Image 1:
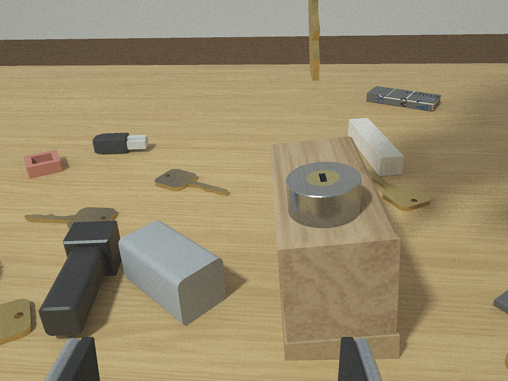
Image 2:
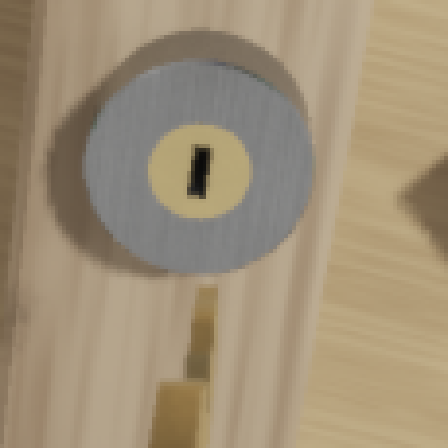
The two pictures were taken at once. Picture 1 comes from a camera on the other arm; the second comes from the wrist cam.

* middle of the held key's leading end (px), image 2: (208, 296)
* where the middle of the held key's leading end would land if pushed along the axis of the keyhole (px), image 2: (211, 153)
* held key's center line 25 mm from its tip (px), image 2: (192, 442)
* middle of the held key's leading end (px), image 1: (315, 79)

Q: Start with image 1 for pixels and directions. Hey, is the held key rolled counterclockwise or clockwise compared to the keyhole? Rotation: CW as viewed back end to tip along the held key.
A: counterclockwise
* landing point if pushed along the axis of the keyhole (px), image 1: (320, 181)

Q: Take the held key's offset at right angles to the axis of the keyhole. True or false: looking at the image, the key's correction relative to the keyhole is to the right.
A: True

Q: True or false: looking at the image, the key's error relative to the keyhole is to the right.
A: False

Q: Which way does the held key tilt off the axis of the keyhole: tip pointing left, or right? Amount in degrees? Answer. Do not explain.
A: left, 2°
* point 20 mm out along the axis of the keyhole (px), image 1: (320, 127)

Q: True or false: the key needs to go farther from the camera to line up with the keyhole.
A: True

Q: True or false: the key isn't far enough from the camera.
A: True
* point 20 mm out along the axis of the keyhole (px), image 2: (196, 240)
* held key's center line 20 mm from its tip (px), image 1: (314, 15)
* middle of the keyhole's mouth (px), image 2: (199, 171)
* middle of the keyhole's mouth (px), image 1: (322, 177)
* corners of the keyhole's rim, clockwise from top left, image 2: (193, 144), (213, 147), (206, 198), (186, 196)
